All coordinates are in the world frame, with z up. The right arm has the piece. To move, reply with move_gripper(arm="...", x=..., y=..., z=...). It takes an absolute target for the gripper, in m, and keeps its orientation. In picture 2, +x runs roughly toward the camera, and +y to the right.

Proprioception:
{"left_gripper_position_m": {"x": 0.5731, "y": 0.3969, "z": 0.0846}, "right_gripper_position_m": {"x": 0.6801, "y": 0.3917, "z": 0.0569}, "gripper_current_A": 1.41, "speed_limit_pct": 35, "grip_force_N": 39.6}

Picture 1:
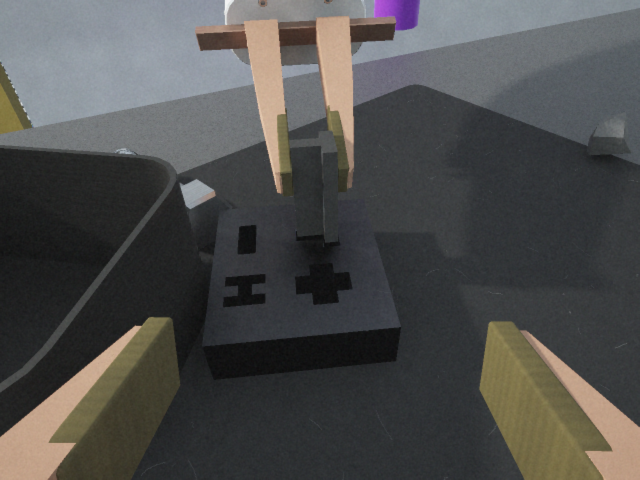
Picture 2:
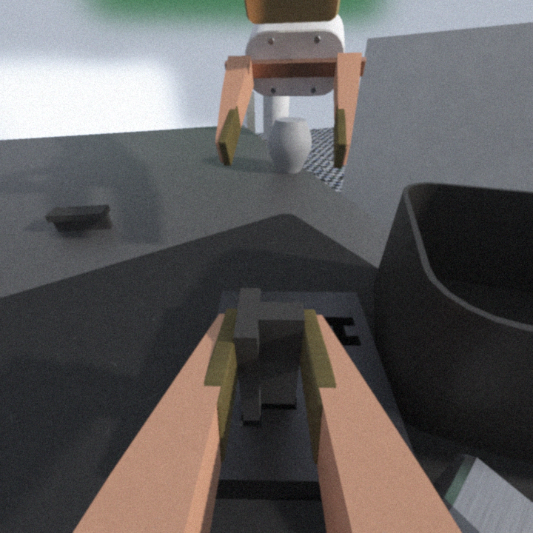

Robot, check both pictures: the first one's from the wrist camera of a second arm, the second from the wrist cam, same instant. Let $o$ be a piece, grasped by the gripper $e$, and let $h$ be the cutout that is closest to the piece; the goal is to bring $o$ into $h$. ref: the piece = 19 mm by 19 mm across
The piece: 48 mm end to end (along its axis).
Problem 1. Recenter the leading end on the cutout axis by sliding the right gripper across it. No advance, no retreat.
move_gripper(arm="right", x=0.6804, y=0.3917, z=0.0569)

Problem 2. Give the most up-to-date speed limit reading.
35%
